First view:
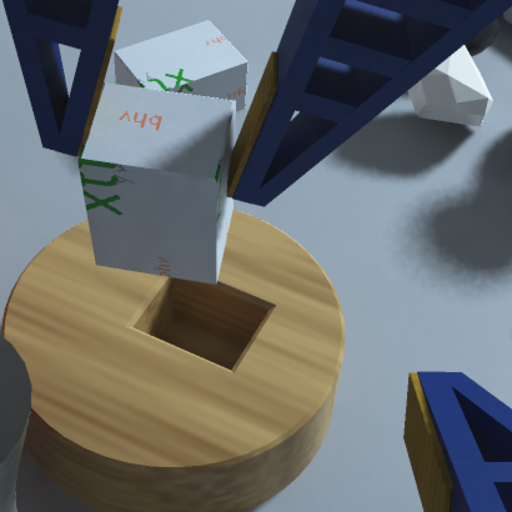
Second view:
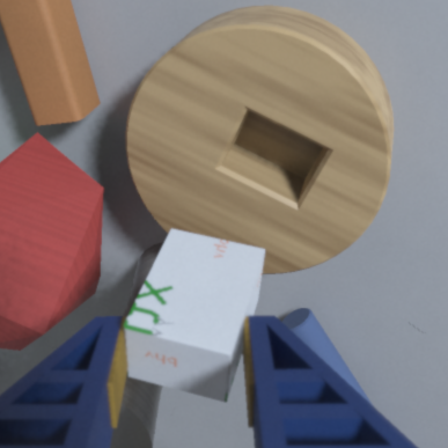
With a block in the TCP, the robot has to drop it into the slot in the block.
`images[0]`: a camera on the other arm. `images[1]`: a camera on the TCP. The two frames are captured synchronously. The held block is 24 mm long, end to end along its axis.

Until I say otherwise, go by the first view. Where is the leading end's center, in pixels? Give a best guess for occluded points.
[165, 237]
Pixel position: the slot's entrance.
[201, 315]
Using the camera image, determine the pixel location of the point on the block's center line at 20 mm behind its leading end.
[159, 150]
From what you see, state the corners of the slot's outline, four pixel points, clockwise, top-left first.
[173, 267], [269, 306], [231, 367], [132, 324]
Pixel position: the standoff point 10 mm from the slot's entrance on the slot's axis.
[202, 276]
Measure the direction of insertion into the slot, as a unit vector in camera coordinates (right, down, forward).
[0.00, 0.66, 0.75]
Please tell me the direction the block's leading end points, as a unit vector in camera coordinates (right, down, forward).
[0.02, 0.54, 0.84]
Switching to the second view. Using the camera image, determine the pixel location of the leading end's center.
[216, 263]
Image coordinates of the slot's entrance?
[272, 159]
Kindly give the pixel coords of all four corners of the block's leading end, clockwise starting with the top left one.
[171, 227], [265, 247], [258, 298], [171, 278]
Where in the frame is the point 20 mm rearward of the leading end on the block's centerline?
[184, 346]
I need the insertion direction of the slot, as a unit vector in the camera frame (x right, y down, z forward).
[0.28, -0.53, 0.80]
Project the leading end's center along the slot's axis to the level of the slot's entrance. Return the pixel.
[249, 194]
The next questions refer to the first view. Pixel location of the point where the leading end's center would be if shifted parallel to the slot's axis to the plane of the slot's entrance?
[167, 354]
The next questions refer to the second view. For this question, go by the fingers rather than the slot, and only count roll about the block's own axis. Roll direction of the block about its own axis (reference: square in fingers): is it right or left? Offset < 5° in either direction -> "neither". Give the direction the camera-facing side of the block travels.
neither
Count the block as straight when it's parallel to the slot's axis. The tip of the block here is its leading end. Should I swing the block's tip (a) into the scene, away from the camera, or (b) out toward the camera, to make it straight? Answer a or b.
a
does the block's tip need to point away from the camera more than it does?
yes
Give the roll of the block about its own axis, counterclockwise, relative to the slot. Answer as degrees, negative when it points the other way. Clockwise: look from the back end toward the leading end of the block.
17
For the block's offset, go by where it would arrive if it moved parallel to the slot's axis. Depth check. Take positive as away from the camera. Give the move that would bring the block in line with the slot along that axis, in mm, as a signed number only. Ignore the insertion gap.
-10
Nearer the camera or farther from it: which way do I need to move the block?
Nearer the camera.
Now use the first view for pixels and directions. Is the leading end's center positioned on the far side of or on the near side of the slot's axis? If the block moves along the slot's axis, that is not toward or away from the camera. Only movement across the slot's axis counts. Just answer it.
Near side
